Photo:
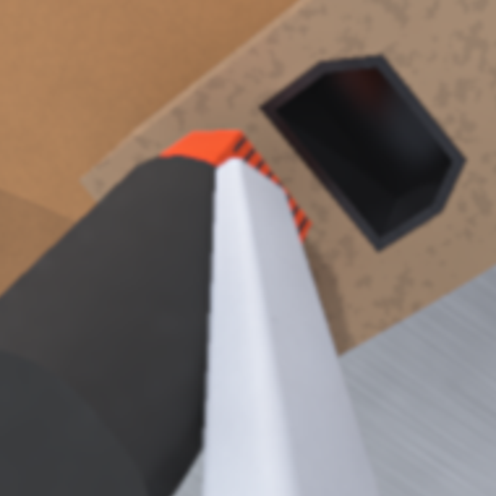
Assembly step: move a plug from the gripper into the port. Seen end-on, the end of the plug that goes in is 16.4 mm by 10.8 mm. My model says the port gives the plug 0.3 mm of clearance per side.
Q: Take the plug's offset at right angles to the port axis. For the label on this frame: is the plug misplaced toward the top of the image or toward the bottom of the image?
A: Bottom

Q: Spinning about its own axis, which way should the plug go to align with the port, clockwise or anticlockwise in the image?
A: It should go anticlockwise.

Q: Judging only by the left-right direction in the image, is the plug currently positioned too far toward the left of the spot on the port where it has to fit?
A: Yes

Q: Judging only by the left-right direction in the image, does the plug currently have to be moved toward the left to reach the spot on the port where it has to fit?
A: No

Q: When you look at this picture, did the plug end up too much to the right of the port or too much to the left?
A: left
